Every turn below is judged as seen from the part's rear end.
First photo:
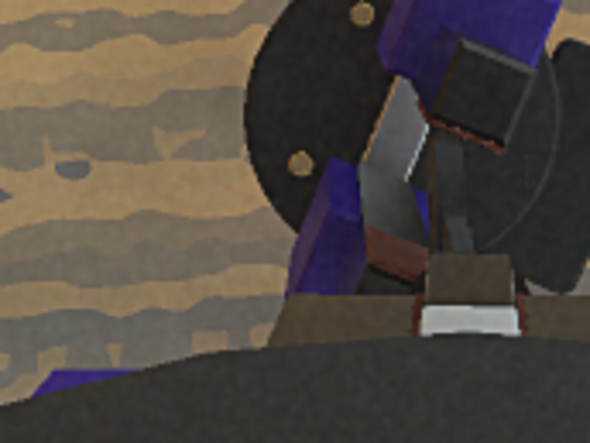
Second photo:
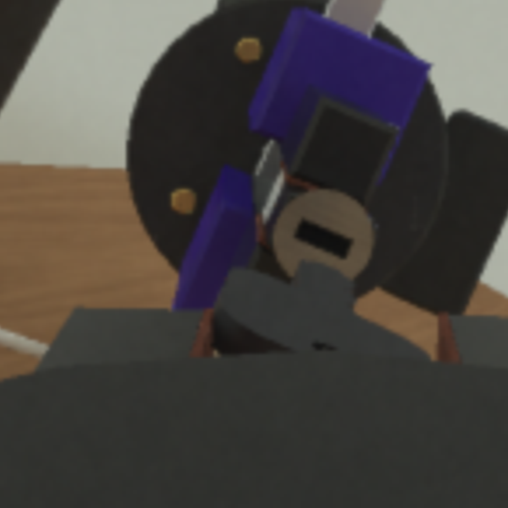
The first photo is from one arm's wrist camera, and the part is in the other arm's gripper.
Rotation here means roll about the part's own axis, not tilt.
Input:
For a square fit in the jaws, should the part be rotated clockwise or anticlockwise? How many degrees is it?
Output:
23 deg anticlockwise
